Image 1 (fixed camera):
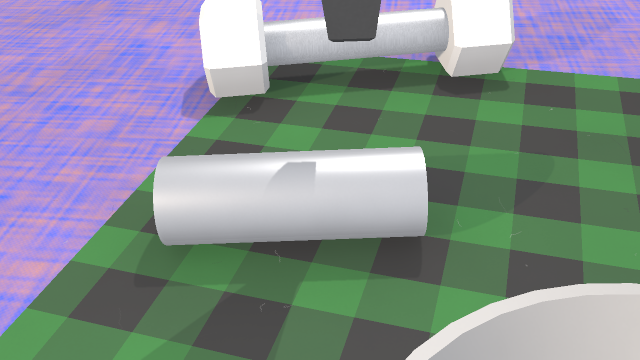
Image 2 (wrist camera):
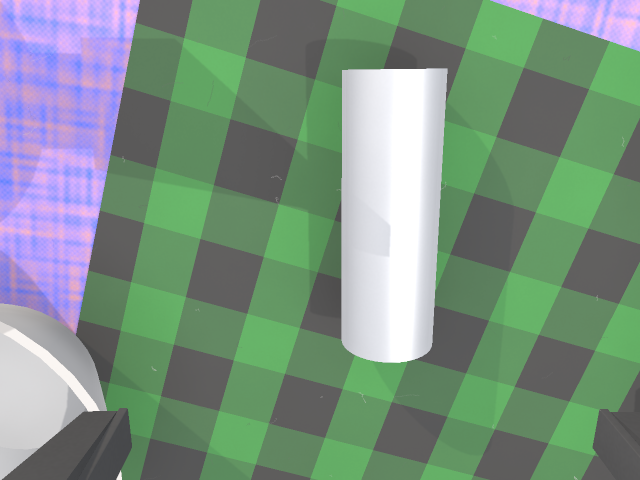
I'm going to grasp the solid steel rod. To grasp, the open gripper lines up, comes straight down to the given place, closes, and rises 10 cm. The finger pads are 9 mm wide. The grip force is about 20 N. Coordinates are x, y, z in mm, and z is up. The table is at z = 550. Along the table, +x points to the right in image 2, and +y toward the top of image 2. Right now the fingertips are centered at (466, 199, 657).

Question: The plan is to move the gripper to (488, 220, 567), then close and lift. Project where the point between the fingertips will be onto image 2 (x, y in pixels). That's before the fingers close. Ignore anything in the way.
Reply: (406, 216)

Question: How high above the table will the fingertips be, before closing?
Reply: 17 mm

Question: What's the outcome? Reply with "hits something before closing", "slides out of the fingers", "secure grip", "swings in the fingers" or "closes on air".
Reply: secure grip

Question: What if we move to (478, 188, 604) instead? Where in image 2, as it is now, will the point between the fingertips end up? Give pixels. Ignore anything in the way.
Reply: (387, 349)

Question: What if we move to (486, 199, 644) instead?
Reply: (449, 391)
